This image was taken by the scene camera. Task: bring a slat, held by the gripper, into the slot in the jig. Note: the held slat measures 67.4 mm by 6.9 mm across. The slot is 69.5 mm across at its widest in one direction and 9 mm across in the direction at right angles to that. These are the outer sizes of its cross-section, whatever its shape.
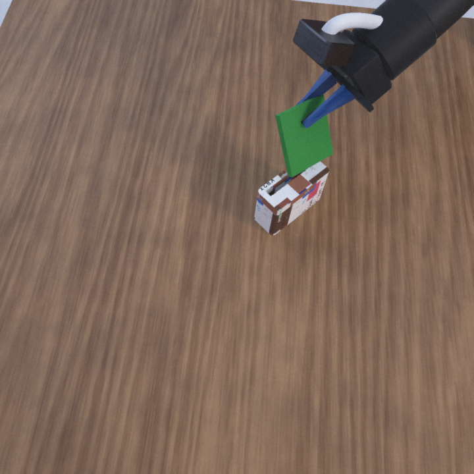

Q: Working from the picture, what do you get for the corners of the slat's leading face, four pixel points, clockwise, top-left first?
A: (287, 176), (328, 153), (333, 153), (292, 177)
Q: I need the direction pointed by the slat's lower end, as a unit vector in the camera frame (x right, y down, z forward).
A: [0.23, 0.86, 0.45]
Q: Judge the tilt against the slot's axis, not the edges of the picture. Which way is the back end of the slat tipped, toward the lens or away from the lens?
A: Away from the lens
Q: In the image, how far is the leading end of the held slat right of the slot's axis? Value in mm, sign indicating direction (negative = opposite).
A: 19.5
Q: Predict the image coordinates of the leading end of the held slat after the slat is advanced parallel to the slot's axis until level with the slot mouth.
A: (309, 172)
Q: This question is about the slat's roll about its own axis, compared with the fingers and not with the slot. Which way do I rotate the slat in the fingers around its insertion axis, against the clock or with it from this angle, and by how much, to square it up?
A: With the clock, 17°
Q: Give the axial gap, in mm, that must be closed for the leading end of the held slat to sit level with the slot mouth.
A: 13.3 mm
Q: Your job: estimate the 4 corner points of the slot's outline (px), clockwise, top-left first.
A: (265, 190), (308, 158), (314, 163), (270, 196)
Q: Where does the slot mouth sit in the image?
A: (290, 176)
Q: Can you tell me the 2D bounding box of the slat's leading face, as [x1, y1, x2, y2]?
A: [287, 153, 333, 177]
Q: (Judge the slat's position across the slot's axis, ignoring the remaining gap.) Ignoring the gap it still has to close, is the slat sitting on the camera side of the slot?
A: No
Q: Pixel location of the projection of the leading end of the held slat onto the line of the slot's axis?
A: (291, 169)
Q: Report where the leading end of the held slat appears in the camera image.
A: (311, 164)
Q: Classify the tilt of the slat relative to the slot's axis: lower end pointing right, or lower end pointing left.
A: right
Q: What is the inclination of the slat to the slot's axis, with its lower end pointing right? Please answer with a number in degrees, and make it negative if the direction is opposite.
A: 24
